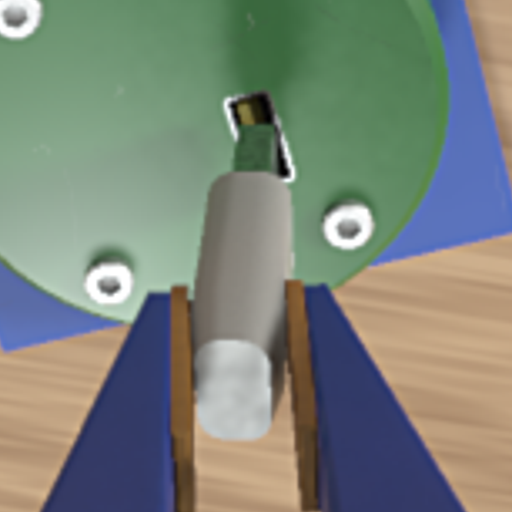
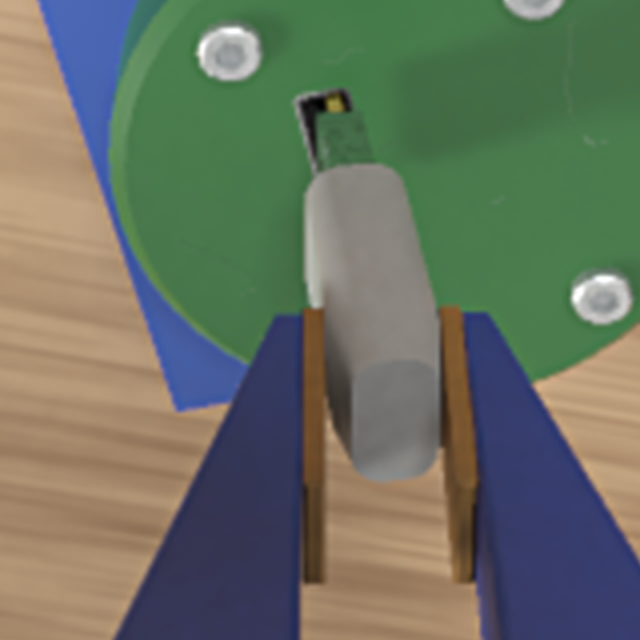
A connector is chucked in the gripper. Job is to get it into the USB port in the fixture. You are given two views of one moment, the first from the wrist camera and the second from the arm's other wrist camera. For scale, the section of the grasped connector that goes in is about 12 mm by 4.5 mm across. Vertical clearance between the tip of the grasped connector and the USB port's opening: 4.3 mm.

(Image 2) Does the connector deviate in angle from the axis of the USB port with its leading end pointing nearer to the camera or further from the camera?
further
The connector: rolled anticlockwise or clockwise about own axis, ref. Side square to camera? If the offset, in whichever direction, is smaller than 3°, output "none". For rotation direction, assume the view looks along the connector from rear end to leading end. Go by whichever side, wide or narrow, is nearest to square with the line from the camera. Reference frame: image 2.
clockwise
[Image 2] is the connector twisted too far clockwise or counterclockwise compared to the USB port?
clockwise
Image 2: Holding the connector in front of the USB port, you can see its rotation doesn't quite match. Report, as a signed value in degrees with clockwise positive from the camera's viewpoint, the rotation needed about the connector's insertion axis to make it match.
-13 degrees
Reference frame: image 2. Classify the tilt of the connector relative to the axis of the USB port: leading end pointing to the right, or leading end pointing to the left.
left
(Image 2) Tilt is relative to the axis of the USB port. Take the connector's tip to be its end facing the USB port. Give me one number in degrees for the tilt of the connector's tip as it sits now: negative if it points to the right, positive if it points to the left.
+6°
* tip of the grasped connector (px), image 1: (258, 165)
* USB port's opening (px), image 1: (259, 139)
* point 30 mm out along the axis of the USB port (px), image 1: (269, 290)
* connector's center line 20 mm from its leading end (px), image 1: (246, 272)
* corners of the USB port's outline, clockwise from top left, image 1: (226, 101), (267, 91), (293, 177), (252, 187)
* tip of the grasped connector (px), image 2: (339, 161)
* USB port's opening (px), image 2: (335, 143)
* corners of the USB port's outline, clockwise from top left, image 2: (296, 98), (345, 88), (372, 187), (324, 197)
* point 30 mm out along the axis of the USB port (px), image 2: (341, 342)
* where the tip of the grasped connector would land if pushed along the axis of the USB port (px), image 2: (338, 136)
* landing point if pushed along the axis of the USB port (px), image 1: (257, 146)
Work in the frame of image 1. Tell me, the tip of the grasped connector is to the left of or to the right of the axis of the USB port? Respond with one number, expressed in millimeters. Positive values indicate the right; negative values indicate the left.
0
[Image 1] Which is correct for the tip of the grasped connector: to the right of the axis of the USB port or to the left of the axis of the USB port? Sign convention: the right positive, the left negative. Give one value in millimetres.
0
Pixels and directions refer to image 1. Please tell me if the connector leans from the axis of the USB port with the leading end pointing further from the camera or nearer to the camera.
nearer
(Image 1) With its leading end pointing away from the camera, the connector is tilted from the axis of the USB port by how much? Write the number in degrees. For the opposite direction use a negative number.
-2
